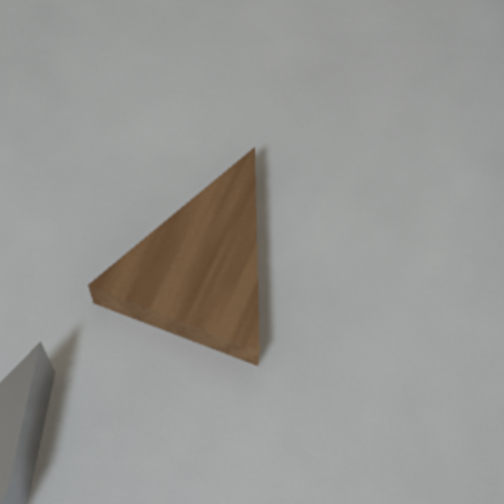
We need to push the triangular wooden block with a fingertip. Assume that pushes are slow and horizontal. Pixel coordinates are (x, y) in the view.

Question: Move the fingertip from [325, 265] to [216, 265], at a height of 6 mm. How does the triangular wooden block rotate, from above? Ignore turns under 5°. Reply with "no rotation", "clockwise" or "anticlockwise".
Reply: no rotation
